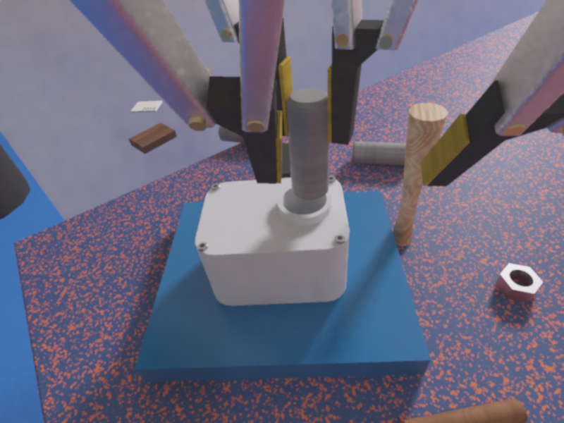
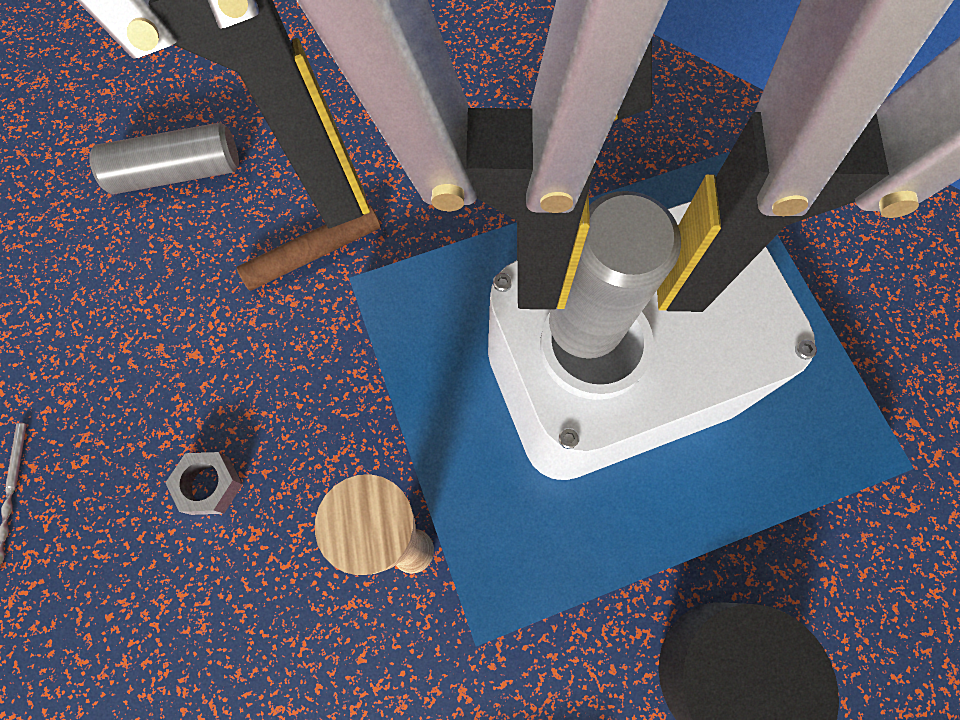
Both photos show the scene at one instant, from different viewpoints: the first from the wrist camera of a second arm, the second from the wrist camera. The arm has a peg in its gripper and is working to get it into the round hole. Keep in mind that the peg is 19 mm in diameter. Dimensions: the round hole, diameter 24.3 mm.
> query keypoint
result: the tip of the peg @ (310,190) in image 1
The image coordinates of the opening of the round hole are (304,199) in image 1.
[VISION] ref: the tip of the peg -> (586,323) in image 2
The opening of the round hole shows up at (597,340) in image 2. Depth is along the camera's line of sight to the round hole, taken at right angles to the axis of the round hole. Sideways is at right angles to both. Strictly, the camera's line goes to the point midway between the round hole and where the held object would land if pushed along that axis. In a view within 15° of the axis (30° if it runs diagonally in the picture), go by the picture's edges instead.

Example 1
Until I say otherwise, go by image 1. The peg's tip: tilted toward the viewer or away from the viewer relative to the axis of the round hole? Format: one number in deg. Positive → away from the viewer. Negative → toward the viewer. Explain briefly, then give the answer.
Tip at (310,190)
50 mm back along its center line: (308,97)
If it were straight, that would be at (306,101)
The difference has a component of 3.4 px away from the viewer
At about 1.1 px/mm, that's 3.4 / 1.1 = 3.1 mm
Its rear end leans asin(3.1 / 50) = 4° that way, so its tip points toward the viewer
So: -4
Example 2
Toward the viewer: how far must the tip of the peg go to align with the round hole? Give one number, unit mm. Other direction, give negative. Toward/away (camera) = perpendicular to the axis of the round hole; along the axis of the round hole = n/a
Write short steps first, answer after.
Image 1: tip at (310,190), round hole at (304,199)
Image 2: tip at (586,323), round hole at (597,340)
Let g be the gap along the axis, d the offset away from image 1's camera, and s the offset to the right in image 1
s ≈ 3.4 mm
In image 1 it looks 4.0 mm out along the axis: 0.74 g + 0.67 d - 0.01 s = 4.0
In image 2 it looks 2.5 mm out along the axis: 0.39 g - 0.63 d - 0.67 s = 2.5
Solving: g = 7.9 mm, d = -2.7 mm
So: -2.7
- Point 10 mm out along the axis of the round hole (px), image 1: (303,184)
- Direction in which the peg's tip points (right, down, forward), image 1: [0.07, 0.76, 0.64]
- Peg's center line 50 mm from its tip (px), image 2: (629,237)
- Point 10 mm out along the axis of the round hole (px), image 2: (604,326)
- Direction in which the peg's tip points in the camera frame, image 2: [0.00, 0.26, 0.97]
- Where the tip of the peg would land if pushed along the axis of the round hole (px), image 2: (581,335)
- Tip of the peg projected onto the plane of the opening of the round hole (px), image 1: (310,202)
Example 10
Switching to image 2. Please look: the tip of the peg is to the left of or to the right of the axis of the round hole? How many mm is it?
Left, 4.4 mm
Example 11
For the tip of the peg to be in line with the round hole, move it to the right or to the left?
Right
